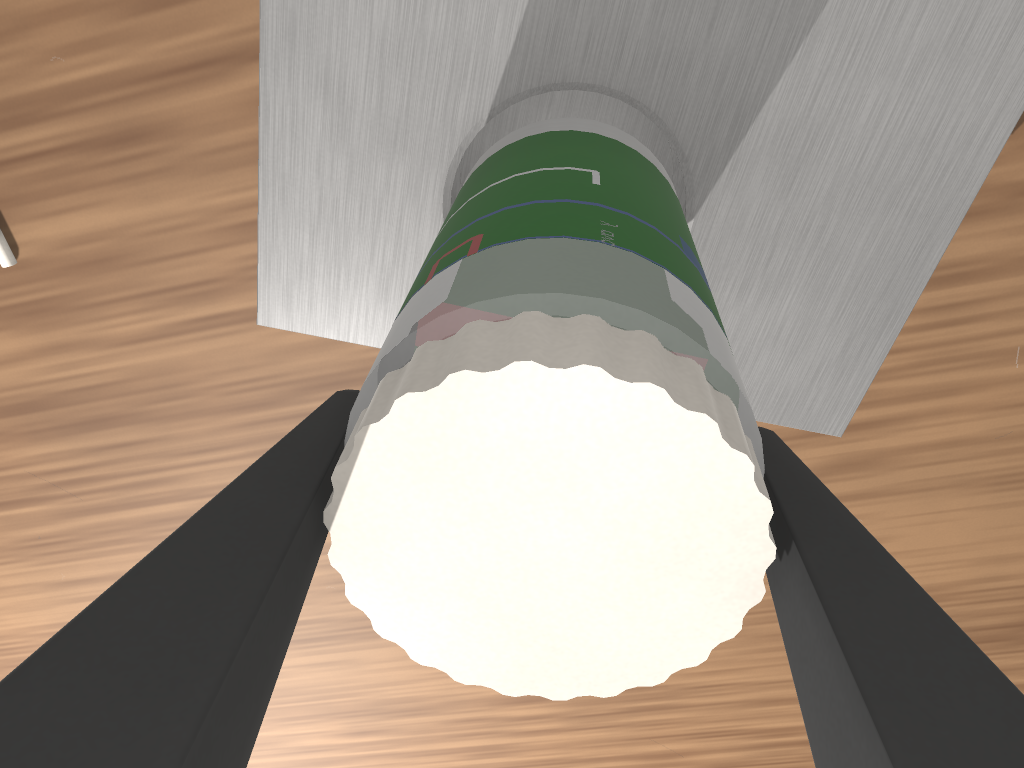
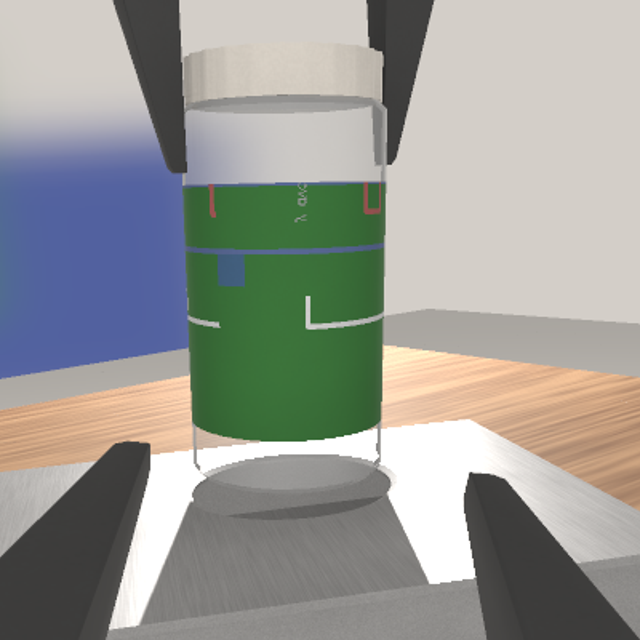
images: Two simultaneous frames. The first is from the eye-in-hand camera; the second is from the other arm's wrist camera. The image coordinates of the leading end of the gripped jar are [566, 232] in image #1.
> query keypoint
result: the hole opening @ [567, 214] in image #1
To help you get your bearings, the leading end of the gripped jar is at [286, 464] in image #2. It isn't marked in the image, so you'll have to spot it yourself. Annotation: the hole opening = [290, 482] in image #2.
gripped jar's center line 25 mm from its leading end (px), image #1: [563, 270]
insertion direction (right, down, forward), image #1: [0.05, -0.55, 0.84]
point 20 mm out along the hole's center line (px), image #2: [286, 419]
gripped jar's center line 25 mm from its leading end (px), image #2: [286, 385]
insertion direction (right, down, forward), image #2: [0.07, 0.97, 0.24]
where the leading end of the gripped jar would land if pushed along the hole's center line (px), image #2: [287, 480]
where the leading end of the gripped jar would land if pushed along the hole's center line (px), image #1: [566, 225]
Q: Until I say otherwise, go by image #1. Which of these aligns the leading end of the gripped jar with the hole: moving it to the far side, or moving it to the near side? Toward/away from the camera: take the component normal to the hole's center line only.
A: near side
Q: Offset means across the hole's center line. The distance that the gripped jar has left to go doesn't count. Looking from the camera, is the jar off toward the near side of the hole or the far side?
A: Far side
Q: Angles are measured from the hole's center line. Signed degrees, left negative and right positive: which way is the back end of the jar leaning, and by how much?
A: -2°
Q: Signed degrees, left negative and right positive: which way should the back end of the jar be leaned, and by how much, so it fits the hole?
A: +2°
